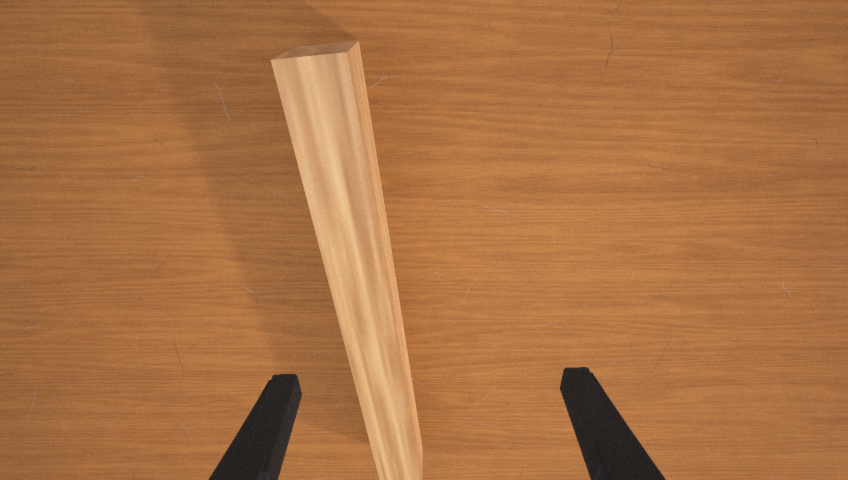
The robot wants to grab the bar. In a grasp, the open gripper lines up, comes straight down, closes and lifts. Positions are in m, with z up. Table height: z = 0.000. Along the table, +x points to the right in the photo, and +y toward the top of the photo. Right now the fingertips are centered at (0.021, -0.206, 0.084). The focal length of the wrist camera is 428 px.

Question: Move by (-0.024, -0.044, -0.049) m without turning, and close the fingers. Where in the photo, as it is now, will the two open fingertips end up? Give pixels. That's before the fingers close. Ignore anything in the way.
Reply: (287, 360) and (449, 356)

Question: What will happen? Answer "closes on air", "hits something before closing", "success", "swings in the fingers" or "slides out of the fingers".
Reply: closes on air

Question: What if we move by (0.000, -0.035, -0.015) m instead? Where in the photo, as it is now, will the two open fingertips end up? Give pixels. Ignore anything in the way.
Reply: (327, 420) and (529, 416)

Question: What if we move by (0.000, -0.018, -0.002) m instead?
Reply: (311, 425) and (548, 419)
